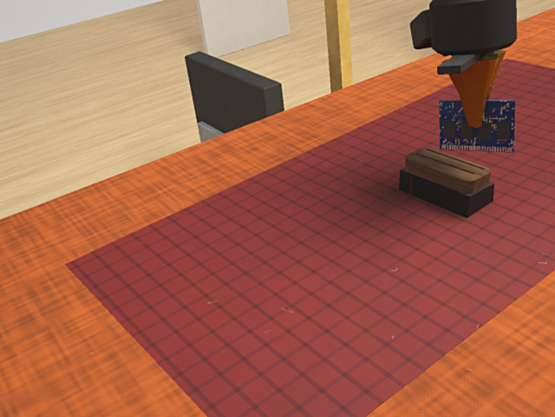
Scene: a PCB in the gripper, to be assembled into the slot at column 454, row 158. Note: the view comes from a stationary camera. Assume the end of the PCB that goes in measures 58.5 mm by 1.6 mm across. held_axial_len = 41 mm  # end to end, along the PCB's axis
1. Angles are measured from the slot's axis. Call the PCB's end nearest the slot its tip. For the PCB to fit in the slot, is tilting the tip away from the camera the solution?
Yes

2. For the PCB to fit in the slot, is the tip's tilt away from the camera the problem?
No

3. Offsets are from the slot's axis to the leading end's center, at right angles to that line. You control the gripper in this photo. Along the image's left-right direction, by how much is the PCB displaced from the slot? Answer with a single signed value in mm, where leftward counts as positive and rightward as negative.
-16 mm

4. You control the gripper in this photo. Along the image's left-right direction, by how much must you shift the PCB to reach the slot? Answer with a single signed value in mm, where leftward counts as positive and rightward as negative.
+16 mm

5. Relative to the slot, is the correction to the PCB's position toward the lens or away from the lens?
Away from the lens

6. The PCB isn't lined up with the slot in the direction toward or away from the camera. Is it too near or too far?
Too near

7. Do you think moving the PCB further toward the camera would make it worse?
Yes

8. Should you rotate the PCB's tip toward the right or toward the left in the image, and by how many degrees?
Toward the left, 5°

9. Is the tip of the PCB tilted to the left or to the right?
The tip is tilted to the right.
